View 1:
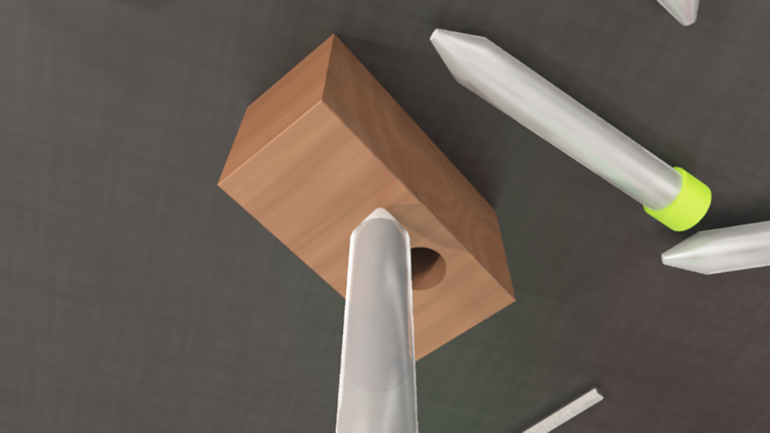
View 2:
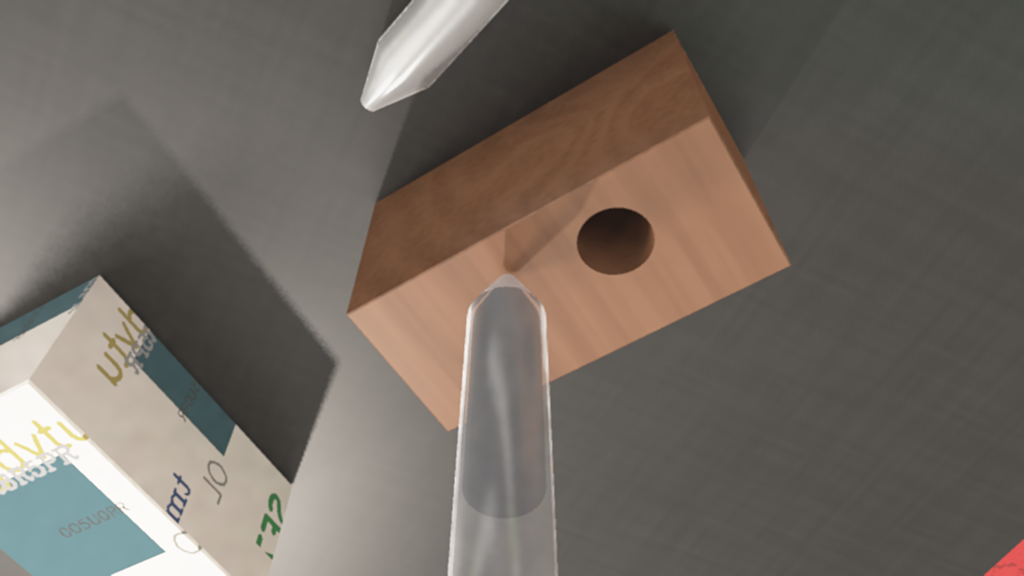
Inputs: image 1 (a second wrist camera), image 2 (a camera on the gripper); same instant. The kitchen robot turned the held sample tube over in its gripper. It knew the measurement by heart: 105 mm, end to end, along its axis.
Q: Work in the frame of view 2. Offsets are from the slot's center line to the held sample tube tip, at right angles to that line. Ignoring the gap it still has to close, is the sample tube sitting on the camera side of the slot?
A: No
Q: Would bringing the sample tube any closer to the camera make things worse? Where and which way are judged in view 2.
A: No
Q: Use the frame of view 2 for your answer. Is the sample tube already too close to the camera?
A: No
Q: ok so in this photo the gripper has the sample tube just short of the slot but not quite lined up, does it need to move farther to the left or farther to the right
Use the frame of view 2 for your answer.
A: farther to the right
